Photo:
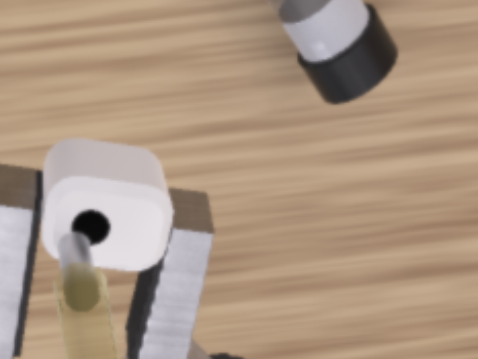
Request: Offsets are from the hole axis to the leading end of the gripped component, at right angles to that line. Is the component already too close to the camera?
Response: No

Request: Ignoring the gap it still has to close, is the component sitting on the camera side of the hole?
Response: No

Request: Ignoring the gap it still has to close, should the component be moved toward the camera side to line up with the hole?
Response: Yes

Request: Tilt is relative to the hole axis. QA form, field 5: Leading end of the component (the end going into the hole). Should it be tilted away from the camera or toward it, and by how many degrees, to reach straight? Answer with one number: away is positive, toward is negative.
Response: 2°

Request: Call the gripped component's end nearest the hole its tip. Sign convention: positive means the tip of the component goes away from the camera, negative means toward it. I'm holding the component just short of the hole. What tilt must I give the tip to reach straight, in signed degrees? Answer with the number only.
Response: 2

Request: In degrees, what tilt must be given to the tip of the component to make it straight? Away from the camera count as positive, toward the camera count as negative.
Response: +2°

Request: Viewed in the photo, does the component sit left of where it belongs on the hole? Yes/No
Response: Yes

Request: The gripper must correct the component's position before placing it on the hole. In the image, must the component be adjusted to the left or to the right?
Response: To the right

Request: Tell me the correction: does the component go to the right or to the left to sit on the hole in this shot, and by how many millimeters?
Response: To the right, 2.7 millimeters

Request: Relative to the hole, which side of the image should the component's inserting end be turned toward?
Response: Right

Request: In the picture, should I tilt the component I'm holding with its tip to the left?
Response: No

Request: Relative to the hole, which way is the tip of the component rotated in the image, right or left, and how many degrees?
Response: Left, 2 degrees
